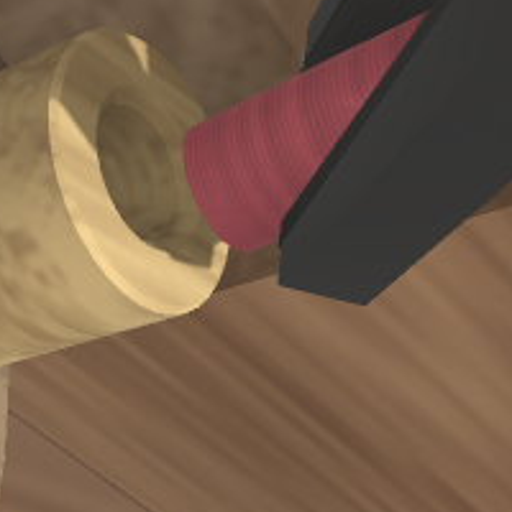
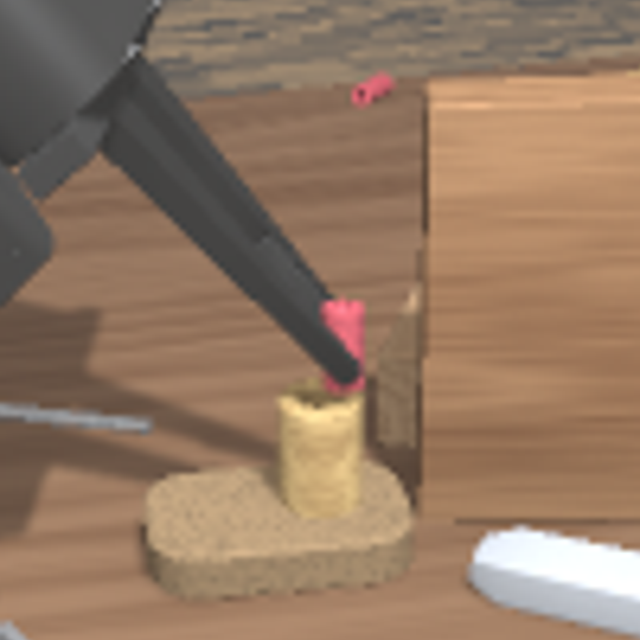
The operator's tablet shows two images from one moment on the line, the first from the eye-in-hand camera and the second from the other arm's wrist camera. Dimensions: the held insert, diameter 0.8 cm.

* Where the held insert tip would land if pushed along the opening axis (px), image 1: (197, 197)
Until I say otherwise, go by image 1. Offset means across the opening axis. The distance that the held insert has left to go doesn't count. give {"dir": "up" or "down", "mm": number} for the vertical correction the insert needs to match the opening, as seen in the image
{"dir": "up", "mm": 3}
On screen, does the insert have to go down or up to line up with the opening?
Up
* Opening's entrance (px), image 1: (149, 168)
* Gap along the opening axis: 0.002 m
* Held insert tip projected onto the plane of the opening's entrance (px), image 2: (342, 394)
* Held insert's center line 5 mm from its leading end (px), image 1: (305, 151)
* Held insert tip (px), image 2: (342, 386)
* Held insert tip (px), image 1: (222, 188)
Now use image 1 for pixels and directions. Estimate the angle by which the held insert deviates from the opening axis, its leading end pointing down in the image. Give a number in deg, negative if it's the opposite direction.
5
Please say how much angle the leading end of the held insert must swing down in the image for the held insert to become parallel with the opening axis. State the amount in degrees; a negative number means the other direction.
-5
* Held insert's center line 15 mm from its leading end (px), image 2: (342, 314)
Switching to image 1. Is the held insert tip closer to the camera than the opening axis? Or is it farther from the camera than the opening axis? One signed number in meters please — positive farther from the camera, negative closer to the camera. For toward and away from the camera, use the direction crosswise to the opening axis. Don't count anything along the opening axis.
0.004
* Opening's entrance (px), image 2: (319, 396)
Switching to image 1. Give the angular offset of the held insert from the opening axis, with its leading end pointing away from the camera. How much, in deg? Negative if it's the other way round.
-5
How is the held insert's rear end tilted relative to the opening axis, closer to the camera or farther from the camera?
Farther
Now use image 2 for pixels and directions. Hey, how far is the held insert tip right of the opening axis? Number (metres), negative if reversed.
0.005
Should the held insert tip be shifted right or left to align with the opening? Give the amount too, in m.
Left, 0.005 m
